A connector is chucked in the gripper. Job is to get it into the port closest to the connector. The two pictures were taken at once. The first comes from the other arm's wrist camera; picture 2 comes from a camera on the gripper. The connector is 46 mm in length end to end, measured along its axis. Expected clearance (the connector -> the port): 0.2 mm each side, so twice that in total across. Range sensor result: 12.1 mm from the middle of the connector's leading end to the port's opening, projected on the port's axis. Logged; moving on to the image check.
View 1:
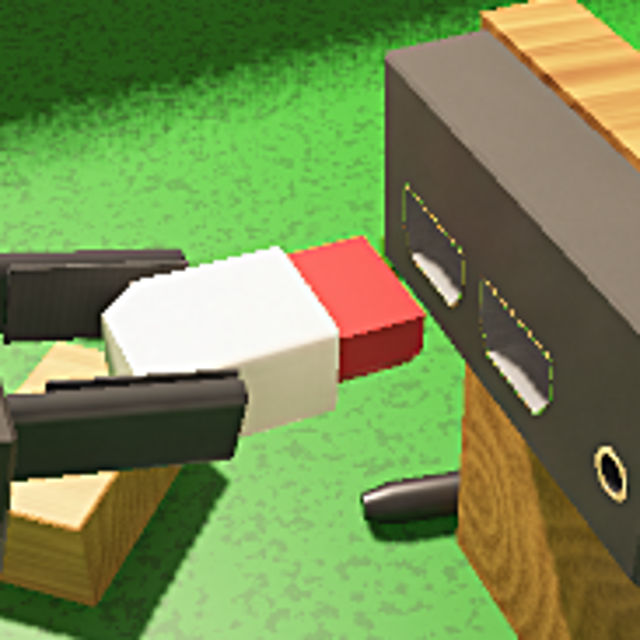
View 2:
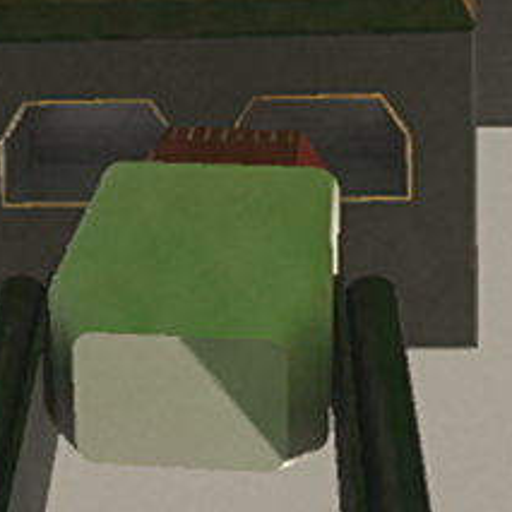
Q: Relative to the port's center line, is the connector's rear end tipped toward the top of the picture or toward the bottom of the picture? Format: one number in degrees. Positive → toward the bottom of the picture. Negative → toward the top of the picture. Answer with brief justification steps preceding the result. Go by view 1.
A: Tip at (391, 304)
30 mm back along its center line: (220, 351)
If it were straight, that would be at (217, 355)
The difference has a component of 3.3 px toward the top of the picture
At about 6.45 px/mm, that's 3.3 / 6.45 = 0.5 mm
Its rear end leans asin(0.5 / 30) = 1° that way, so its tip points toward the bottom of the picture
Answer: -1
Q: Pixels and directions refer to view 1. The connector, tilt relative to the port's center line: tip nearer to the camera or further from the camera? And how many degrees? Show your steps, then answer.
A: If it were straight, the connector would be seen about 71° from end-on
It's seen about 67° from end-on
Its rear end leans 71 - 67 = 4° nearer to the camera, so its tip points further from the camera
Answer: 4° further
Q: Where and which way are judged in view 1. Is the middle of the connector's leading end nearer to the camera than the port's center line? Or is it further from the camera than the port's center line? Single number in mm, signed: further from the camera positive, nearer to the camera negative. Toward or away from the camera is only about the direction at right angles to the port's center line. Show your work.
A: View 1: tip at (391, 304), port at (431, 249)
View 2: tip at (234, 178), port at (318, 148)
Let g be the gap along the axis, d the offset away from view 1's camera, and s the offset downward in view 1
s ≈ 6.9 mm
In view 1 it looks 8.7 mm out along the axis: 0.93 g + 0.36 d - 0.01 s = 8.7
In view 2 it looks 3.4 mm out along the axis: 0.32 g - 0.63 d - 0.71 s = 3.4
Solving: g = 12.1 mm, d = -7.0 mm
Answer: -7.0
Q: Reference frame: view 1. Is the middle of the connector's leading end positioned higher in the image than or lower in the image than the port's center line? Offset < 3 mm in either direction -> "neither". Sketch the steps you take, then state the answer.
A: Tip at (391, 304), port at (431, 249)
Gap along the axis ≈ 12.1 mm
Pushed straight in, it lands at (457, 285)
Its miss has a component of 41.0 px toward the bottom of the picture
Scale that way ≈ 5.95 px/mm
Offset = 41.0 / 5.95 = 6.9 mm
Answer: lower
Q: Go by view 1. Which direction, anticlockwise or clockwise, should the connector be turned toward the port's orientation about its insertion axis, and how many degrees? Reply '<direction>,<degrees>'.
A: anticlockwise,2
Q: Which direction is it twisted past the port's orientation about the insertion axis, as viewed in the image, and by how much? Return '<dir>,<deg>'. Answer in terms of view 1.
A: clockwise,2
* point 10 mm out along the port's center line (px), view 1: (378, 264)
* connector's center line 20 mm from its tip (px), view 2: (215, 258)
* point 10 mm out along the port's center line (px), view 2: (318, 176)
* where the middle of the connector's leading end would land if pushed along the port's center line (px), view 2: (240, 145)
